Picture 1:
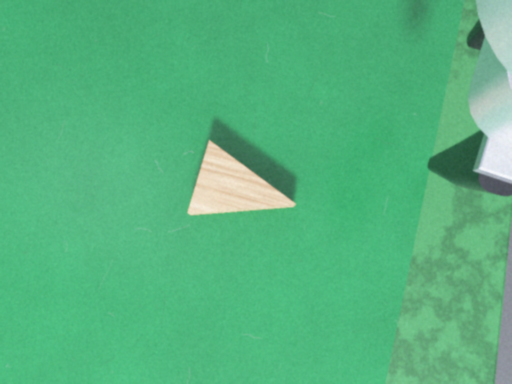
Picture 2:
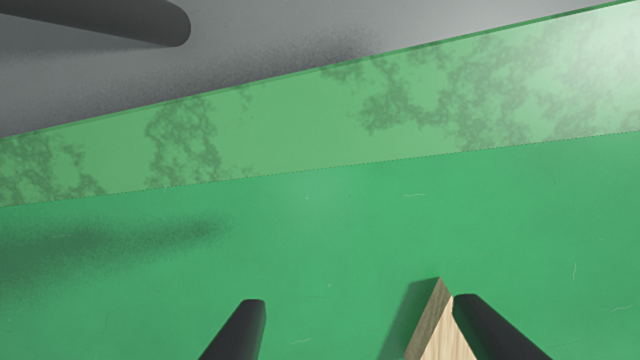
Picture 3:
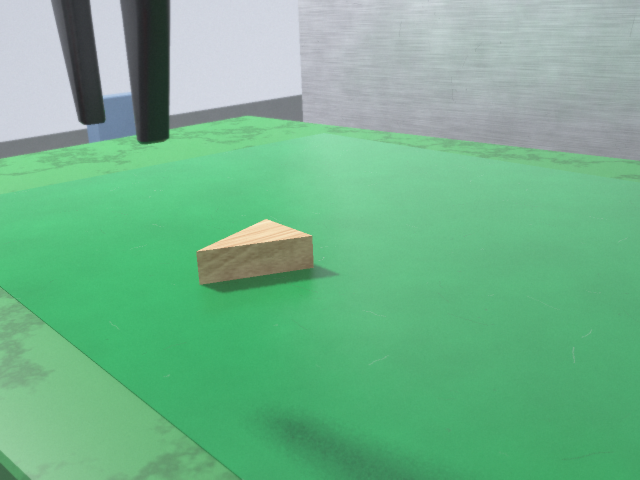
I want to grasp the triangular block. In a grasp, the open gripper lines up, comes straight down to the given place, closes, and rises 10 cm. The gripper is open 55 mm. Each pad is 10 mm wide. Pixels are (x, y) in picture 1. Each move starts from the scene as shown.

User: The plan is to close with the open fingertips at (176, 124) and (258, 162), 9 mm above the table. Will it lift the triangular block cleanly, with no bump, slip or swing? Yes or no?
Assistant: No

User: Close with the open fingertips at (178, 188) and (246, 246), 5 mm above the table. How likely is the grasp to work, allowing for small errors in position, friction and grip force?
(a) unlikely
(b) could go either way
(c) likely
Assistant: b

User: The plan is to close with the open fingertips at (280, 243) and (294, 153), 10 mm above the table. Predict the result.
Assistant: It's held firmly, and lifts cleanly.

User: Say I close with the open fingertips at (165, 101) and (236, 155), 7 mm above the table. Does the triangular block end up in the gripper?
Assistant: No.

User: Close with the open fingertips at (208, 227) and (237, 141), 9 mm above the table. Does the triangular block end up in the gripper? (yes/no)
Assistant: yes

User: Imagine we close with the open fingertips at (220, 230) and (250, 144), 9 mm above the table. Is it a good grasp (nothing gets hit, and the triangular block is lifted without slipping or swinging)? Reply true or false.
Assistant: true

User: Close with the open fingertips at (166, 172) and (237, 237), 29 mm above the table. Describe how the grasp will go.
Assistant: The fingers miss it, and close on air.

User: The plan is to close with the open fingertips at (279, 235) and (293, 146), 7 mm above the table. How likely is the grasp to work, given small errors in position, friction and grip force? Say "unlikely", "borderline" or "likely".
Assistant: likely

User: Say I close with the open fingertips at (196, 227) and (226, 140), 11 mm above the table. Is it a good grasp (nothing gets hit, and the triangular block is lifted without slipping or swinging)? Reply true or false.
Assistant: true

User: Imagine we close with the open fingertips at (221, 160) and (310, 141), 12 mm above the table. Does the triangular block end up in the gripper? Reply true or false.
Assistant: false
